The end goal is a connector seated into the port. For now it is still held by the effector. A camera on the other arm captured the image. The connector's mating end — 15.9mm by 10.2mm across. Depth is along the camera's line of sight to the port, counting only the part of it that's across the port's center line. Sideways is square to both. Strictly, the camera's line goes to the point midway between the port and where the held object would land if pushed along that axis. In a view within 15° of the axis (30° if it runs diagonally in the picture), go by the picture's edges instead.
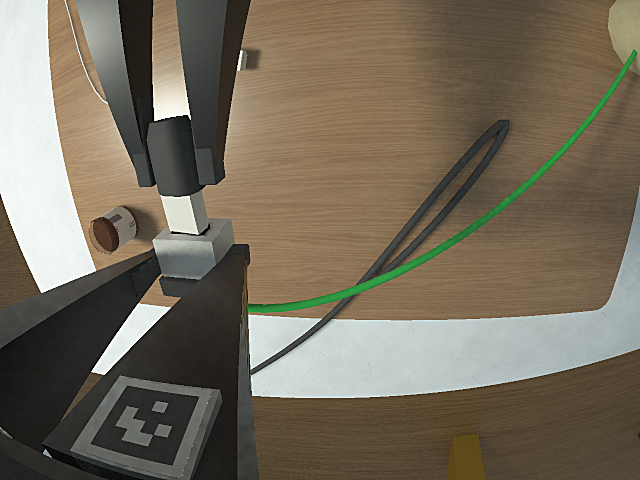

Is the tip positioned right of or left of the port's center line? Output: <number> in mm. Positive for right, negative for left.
-0.2
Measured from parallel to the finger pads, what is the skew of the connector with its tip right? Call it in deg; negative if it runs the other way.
2
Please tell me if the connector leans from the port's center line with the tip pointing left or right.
right
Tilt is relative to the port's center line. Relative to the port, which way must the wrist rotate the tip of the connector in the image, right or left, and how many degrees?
Left, 3 degrees
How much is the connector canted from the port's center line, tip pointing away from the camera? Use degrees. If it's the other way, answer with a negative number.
0
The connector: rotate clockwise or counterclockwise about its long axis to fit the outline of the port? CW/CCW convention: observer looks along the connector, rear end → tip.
counterclockwise
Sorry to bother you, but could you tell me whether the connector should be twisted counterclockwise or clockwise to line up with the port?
Counterclockwise
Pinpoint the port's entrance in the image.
[192, 228]
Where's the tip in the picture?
[191, 227]
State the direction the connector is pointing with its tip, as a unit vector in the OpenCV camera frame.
[0.06, 0.87, 0.49]
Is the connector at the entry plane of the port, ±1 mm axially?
yes
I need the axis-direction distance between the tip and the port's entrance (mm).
0.6 mm
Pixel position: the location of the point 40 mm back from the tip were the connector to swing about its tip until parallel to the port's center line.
[175, 130]
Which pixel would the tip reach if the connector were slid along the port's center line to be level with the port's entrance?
[191, 228]
